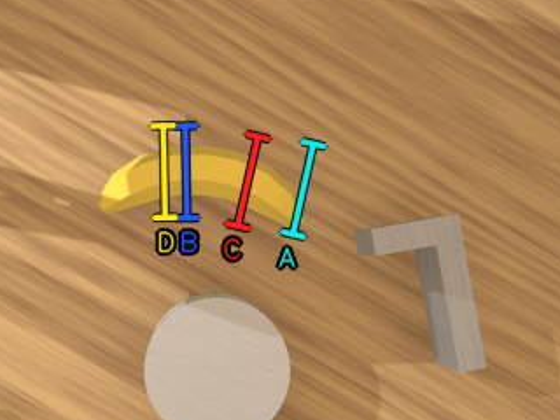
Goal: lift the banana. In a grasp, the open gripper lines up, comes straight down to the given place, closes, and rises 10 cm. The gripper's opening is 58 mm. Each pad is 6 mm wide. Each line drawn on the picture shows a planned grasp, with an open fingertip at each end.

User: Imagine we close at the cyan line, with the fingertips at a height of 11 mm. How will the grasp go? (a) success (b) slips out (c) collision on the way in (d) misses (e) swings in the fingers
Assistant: b
